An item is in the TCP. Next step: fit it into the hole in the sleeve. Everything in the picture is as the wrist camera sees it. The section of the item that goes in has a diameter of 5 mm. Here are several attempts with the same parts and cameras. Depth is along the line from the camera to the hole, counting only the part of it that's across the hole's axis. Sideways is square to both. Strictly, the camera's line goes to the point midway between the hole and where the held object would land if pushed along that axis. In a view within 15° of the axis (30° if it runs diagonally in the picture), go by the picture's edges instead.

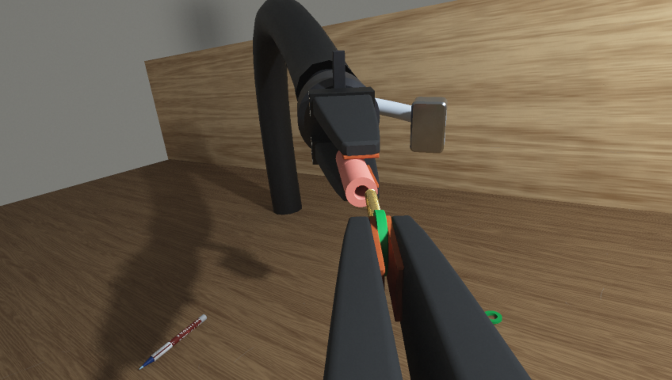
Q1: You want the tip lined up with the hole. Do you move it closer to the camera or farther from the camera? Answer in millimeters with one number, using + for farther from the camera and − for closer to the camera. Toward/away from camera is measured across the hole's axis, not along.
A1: 2.8

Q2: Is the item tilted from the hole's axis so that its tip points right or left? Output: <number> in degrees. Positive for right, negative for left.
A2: 5

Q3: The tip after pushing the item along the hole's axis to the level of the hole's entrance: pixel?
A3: x=366, y=184

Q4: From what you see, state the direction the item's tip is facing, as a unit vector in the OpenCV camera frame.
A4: [0.00, -0.39, 0.92]

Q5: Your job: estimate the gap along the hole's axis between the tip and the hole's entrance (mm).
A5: 10.8

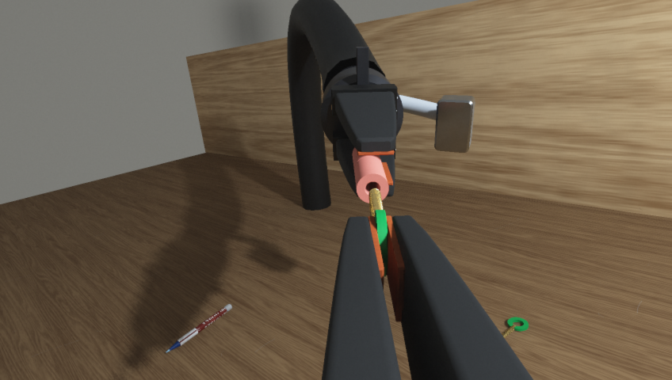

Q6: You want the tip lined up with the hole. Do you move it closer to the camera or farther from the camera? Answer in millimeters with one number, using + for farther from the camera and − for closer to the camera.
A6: 2.4

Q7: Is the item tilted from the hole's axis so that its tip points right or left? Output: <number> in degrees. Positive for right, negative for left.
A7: 2

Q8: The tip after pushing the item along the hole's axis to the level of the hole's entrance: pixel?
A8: x=372, y=183

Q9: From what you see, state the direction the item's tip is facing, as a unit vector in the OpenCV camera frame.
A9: [0.04, -0.39, 0.92]

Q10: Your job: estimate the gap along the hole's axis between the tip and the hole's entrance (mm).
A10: 10.8

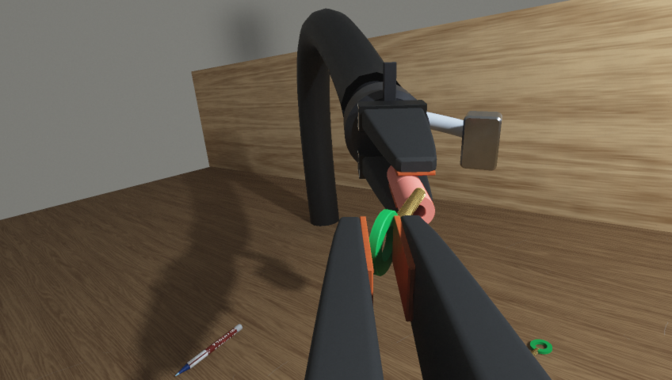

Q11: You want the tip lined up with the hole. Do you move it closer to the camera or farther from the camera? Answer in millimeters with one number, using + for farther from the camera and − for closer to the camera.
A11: 8.0

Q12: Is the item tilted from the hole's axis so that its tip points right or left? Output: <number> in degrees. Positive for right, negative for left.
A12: 27

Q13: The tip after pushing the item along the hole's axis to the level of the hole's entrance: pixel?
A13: x=419, y=191

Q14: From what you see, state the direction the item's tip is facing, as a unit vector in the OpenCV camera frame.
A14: [0.46, -0.40, 0.79]

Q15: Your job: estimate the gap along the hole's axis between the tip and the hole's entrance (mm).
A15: 1.2

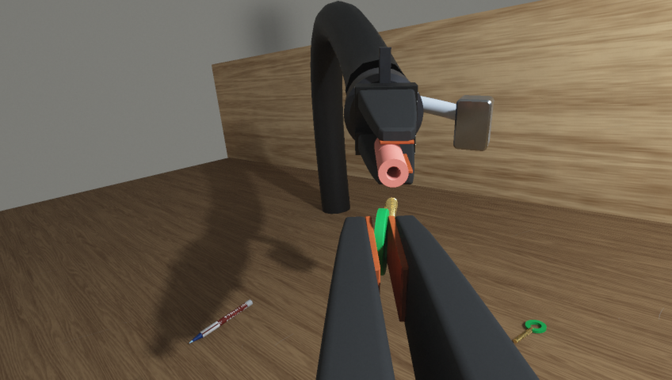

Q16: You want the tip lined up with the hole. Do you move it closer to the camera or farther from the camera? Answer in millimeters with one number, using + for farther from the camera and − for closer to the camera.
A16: -2.9

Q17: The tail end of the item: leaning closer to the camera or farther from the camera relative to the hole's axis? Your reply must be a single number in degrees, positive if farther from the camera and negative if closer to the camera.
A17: -7

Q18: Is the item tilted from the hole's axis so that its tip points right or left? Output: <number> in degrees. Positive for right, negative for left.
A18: 8

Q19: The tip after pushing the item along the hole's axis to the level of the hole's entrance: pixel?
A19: x=387, y=180

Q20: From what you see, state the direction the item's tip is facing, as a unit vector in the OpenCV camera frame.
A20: [0.21, -0.28, 0.94]

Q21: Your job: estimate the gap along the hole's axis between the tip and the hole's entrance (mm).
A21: 26.0

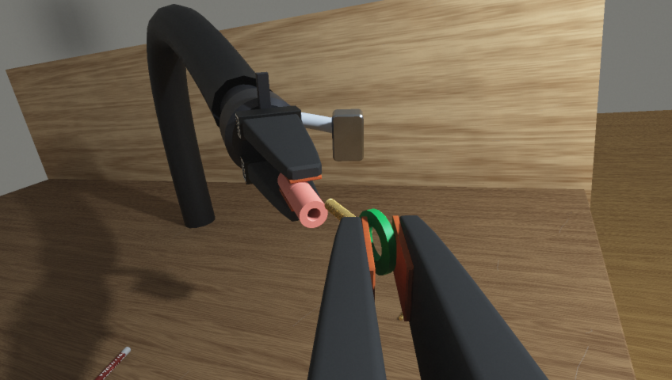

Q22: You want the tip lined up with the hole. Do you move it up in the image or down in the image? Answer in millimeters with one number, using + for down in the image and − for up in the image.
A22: 16.7

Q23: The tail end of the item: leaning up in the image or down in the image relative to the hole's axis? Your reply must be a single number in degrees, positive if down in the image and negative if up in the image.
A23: -5

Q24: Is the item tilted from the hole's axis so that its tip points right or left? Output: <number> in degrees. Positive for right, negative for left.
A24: -4

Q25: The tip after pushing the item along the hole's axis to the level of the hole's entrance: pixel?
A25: x=312, y=182

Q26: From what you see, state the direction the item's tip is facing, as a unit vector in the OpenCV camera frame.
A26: [-0.40, -0.27, 0.87]

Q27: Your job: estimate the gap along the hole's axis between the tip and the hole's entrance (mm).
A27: 25.0

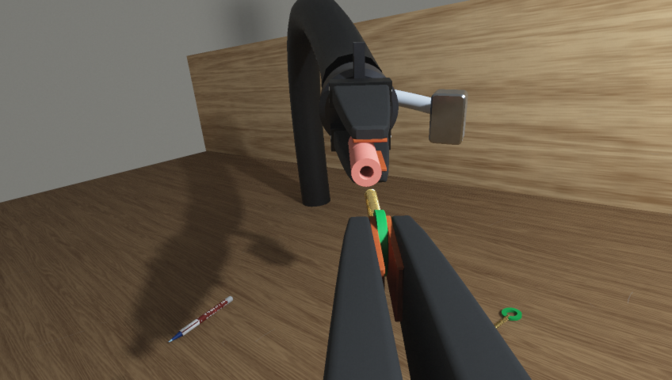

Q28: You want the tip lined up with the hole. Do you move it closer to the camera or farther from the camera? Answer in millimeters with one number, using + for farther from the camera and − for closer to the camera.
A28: 0.0

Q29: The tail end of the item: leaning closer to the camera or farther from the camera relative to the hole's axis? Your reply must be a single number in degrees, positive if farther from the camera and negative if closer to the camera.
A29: 0

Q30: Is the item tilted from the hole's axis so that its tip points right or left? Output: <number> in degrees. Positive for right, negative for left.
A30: 0

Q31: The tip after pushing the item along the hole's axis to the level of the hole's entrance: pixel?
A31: x=366, y=172

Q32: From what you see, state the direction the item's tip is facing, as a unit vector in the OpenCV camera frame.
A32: [0.00, -0.39, 0.92]

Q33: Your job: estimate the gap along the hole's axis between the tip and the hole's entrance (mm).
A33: 24.5

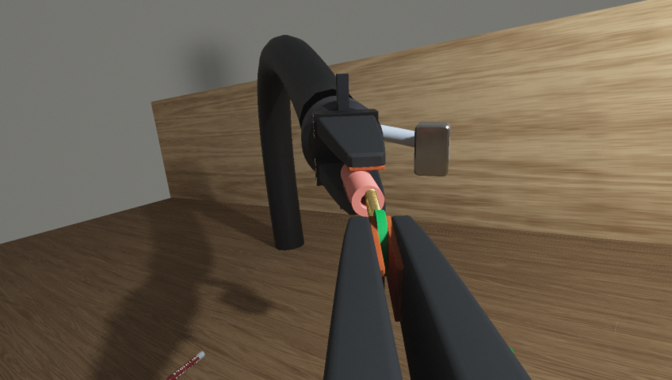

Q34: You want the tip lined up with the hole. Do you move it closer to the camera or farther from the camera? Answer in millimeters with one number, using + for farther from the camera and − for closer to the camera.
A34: 4.6

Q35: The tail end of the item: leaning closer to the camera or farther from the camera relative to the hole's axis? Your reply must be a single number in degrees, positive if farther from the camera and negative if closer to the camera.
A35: 3

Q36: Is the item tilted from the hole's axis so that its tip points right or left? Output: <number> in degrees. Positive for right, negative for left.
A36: 7

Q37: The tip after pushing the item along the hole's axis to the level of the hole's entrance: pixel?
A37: x=368, y=189

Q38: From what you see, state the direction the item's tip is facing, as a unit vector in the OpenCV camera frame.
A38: [0.00, -0.39, 0.92]

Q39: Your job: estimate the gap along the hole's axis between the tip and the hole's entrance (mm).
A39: 6.1

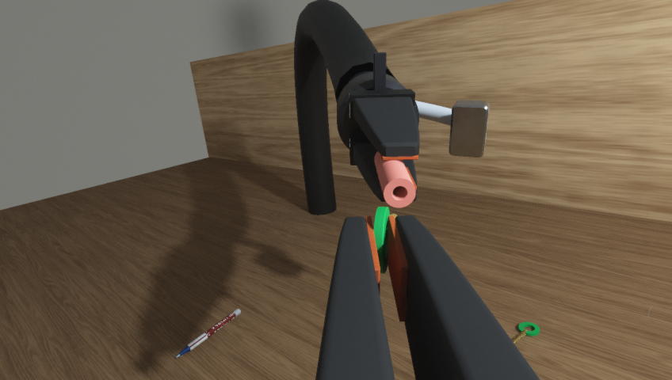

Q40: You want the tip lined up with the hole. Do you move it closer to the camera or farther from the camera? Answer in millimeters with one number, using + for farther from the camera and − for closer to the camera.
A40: -4.3

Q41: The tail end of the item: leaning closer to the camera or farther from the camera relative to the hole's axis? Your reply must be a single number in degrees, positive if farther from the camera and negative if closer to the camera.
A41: -20

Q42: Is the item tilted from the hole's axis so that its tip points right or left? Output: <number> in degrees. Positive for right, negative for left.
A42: 7

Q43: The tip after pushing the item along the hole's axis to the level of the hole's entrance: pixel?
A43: x=389, y=205

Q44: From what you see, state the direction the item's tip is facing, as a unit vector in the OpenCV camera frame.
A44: [0.23, -0.09, 0.97]

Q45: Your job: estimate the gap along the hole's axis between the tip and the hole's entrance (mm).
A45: 13.4
